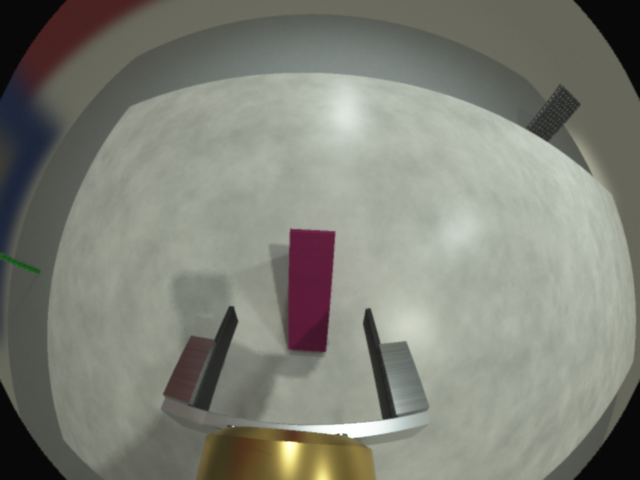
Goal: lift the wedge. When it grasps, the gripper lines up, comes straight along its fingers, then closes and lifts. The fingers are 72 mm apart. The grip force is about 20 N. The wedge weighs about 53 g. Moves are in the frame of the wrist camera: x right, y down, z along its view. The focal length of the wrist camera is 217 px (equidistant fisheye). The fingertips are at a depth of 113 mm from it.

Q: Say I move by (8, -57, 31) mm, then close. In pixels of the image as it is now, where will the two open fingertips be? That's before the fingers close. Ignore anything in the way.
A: (261, 218) and (367, 218)

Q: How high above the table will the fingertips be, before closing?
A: 42 mm

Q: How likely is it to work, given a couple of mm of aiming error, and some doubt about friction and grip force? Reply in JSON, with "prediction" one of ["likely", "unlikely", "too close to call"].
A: {"prediction": "too close to call"}

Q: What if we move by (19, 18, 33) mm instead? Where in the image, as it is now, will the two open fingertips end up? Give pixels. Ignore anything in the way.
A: (279, 324) and (379, 322)

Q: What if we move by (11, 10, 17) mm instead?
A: (262, 321) and (374, 320)

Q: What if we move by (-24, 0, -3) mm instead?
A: (199, 311) and (321, 319)

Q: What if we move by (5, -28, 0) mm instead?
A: (240, 266) and (374, 266)

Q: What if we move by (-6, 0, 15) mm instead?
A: (236, 306) and (350, 308)

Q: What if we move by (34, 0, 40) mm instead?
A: (301, 298) and (397, 295)

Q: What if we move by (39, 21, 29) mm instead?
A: (306, 331) and (405, 326)

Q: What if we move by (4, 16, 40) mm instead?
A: (262, 317) and (358, 318)
